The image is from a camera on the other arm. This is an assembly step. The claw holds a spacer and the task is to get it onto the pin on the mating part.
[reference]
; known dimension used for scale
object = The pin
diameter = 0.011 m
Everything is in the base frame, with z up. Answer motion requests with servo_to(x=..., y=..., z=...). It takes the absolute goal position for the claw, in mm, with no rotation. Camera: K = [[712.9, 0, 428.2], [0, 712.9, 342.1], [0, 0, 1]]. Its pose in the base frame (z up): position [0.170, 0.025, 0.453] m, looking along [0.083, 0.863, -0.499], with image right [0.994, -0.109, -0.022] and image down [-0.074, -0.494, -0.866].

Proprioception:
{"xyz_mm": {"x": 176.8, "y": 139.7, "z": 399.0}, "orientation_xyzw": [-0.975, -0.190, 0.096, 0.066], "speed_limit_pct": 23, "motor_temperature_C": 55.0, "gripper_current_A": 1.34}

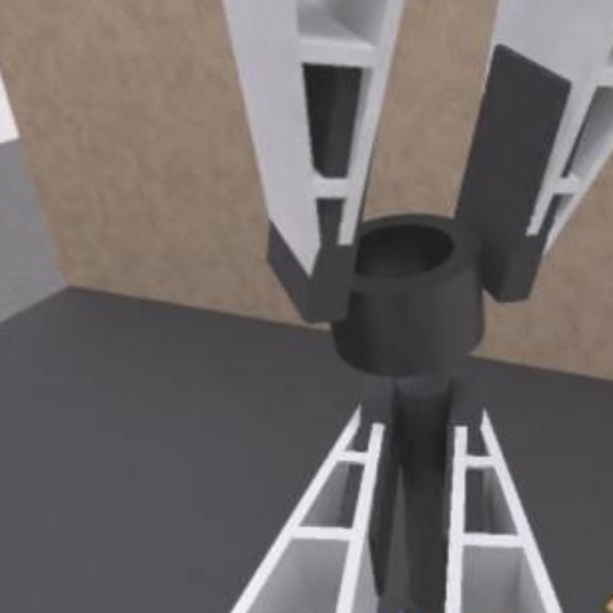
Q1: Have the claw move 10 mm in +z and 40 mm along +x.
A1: servo_to(x=216.8, y=139.7, z=409.0)

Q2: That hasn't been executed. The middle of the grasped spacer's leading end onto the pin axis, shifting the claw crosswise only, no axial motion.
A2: servo_to(x=179.7, y=145.9, z=399.3)
